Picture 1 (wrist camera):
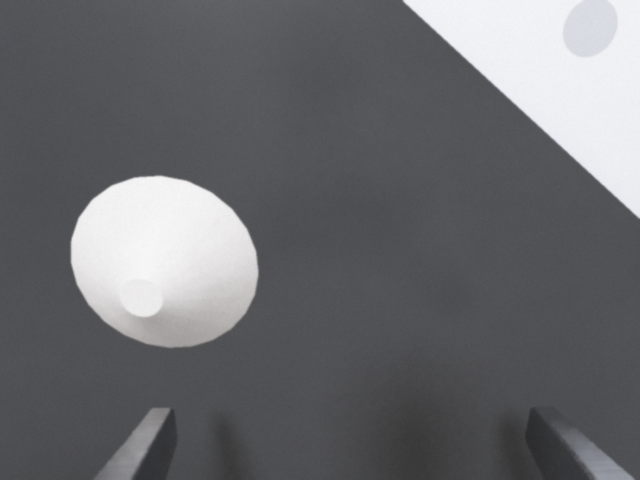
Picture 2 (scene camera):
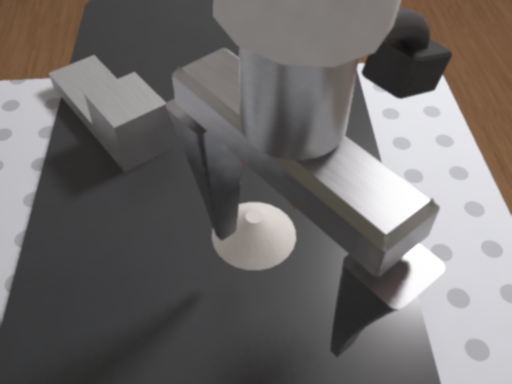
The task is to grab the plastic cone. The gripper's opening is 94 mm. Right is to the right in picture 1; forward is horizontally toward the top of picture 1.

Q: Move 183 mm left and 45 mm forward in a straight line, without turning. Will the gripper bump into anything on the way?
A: Yes
